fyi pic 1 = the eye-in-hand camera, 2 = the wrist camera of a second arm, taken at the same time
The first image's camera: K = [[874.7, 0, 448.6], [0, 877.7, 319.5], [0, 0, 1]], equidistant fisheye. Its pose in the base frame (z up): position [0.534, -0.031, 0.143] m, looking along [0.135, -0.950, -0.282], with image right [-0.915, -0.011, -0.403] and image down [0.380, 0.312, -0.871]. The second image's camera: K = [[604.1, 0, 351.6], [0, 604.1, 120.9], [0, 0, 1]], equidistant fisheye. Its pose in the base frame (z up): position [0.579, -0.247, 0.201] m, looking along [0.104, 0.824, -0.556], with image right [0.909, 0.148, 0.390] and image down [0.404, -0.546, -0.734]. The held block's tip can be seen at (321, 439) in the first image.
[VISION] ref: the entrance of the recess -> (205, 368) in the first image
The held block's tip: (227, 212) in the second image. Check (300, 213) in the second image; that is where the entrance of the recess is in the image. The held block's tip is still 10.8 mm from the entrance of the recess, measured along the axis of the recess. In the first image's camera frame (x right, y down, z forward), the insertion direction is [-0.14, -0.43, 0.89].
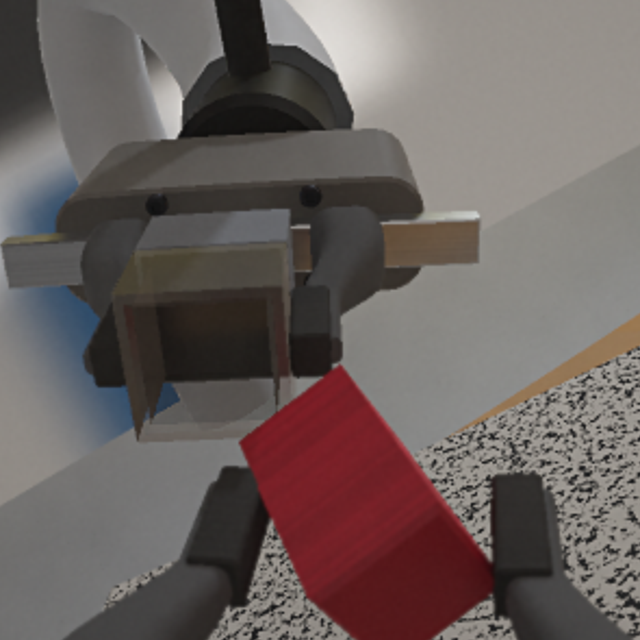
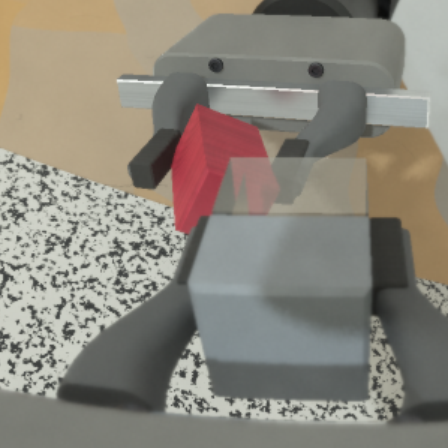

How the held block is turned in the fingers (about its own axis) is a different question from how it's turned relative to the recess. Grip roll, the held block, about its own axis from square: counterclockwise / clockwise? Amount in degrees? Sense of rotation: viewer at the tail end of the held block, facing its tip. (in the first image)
counterclockwise, 30°
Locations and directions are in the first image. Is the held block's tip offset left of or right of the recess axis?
right
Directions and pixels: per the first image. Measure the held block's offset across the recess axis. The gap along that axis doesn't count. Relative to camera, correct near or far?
Near
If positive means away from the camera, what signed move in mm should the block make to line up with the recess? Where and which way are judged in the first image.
-4 mm
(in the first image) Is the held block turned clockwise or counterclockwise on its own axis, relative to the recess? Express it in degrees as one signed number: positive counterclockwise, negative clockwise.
30
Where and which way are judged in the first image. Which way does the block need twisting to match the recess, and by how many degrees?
Clockwise, 30°
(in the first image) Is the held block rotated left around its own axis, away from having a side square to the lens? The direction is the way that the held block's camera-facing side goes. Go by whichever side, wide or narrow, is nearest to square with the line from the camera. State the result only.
yes
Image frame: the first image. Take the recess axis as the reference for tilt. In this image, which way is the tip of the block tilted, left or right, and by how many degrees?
Left, 17 degrees
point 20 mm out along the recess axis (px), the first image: (190, 437)
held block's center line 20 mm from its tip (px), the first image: (366, 516)
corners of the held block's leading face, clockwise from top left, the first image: (245, 438), (336, 368), (393, 440), (308, 505)
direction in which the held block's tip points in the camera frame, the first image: [-0.42, -0.40, 0.82]
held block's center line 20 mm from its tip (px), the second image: (219, 171)
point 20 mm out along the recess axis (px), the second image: (306, 165)
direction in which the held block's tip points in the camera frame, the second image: [0.29, 0.42, -0.86]
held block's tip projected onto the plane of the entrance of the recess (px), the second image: (219, 240)
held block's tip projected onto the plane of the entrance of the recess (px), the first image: (320, 403)
